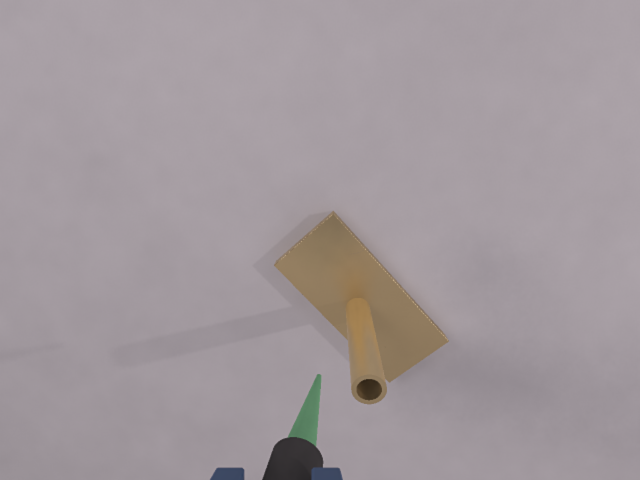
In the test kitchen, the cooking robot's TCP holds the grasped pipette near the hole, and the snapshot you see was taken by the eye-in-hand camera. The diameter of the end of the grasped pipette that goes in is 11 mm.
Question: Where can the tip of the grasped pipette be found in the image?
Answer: (319, 376)
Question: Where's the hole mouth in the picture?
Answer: (369, 389)
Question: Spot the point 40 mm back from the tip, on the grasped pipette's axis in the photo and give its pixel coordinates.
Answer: (298, 456)
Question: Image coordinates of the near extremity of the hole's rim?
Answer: (368, 378)
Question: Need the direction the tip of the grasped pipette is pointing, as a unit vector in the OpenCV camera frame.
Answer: [0.17, -0.28, 0.94]
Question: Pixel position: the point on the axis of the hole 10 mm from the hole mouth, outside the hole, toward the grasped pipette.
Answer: (371, 405)
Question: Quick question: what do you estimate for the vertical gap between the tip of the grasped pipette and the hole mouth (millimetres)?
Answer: 7.2 mm
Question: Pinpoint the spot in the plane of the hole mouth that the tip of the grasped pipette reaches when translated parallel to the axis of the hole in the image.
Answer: (319, 365)
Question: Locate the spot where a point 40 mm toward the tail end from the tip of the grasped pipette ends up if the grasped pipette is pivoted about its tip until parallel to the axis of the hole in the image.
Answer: (314, 458)
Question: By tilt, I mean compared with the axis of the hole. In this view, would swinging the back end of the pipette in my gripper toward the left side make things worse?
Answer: Yes
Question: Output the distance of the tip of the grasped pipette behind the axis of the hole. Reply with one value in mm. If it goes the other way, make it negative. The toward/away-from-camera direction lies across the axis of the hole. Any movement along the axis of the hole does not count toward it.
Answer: -13.1
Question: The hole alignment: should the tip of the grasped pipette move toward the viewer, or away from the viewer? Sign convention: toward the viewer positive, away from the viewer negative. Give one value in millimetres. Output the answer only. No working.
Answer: -13.1
